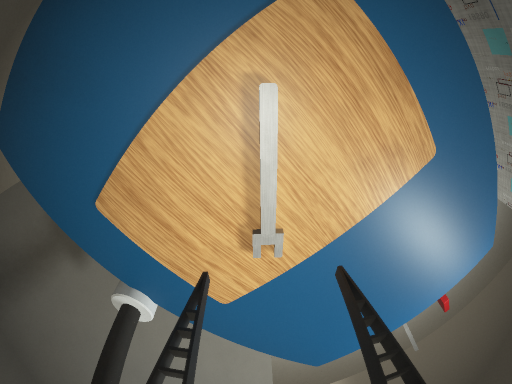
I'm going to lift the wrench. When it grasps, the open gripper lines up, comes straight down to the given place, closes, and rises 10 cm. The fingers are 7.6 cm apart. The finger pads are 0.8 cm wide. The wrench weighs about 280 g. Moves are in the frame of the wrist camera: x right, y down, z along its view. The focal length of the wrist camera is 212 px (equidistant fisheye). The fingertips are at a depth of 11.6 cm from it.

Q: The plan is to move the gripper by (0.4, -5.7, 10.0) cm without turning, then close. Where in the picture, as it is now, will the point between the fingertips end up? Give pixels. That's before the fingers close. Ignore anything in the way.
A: (270, 183)

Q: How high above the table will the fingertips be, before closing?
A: 0.5 cm

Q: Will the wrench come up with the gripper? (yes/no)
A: yes
